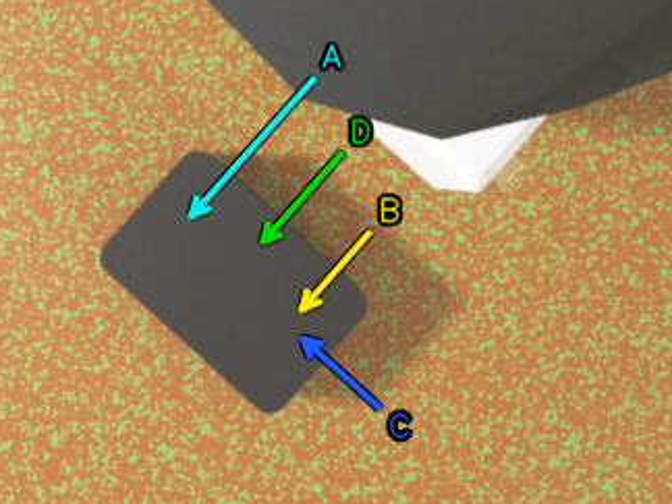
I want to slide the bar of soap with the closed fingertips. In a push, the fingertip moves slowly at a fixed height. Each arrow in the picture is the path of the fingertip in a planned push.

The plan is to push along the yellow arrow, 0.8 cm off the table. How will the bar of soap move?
It slides, and turns clockwise by about 25° (seen from above).
